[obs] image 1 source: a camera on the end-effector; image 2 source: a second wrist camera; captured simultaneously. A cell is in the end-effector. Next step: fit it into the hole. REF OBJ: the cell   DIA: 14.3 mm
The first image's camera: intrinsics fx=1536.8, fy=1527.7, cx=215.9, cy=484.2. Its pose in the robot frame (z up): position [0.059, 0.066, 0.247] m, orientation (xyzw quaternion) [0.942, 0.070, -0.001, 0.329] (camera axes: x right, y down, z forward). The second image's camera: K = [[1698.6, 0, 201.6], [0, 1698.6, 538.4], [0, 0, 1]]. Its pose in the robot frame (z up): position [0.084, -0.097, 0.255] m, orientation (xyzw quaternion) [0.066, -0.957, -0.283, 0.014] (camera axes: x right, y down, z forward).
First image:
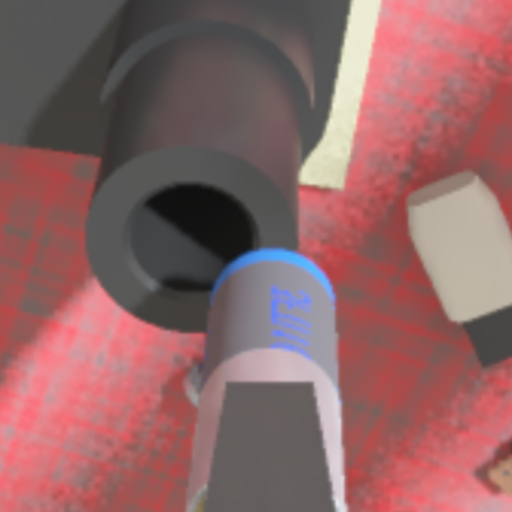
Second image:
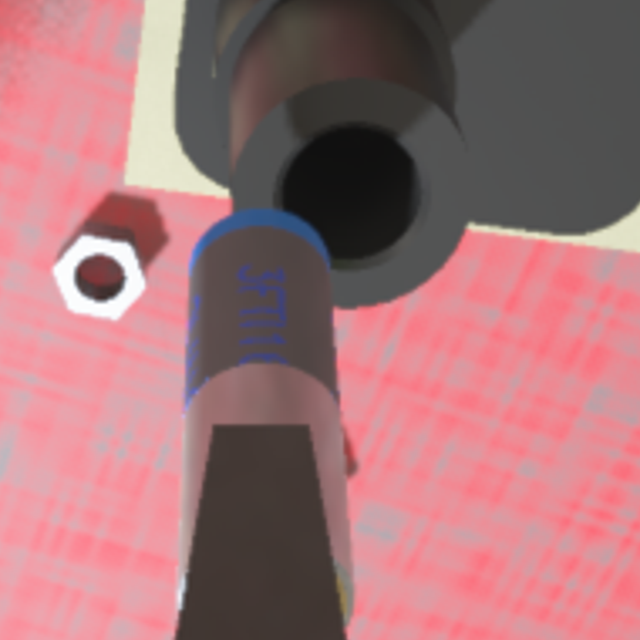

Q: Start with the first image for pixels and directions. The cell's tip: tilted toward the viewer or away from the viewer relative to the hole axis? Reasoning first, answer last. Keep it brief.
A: If it were straight, the cell would be seen about 32° from end-on
It's seen about 24° from end-on
Its back end leans 32 - 24 = 8° toward the viewer, so its tip points away from the viewer
Answer: away
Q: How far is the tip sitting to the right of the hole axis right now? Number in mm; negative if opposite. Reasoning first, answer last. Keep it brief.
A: Tip at (272, 306), hole at (191, 243)
Gap along the axis ≈ 16.2 mm
Pushed straight in, it lands at (275, 237)
Its miss has a component of 83.0 px to the right
Scale that way ≈ 8.06 px/mm
Offset = 83.0 / 8.06 = 10.3 mm
Answer: 10.3
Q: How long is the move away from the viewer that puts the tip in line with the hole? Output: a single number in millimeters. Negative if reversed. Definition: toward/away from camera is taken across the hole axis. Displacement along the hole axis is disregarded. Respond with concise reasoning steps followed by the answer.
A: The first image: tip at (272, 306), hole at (191, 243)
The second image: tip at (259, 268), hole at (352, 198)
Let g be the gap along the axis, d the offset away from the first image's camera, and s the offset to the right in the first image
s ≈ 10.3 mm
In the first image it looks 5.9 mm out along the axis: 0.49 g + 0.87 d - 0.05 s = 5.9
In the second image it looks 5.2 mm out along the axis: 0.37 g - 0.89 d - 0.25 s = 5.2
Solving: g = 16.5 mm, d = -1.9 mm
Answer: 1.9
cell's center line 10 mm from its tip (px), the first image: (271, 342)
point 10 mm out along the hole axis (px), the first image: (186, 285)
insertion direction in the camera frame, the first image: [0.05, -0.62, 0.78]
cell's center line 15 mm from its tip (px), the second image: (260, 353)
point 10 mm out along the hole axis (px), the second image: (358, 234)
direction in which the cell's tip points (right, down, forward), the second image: [0.01, -0.66, 0.75]
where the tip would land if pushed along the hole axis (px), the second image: (256, 207)
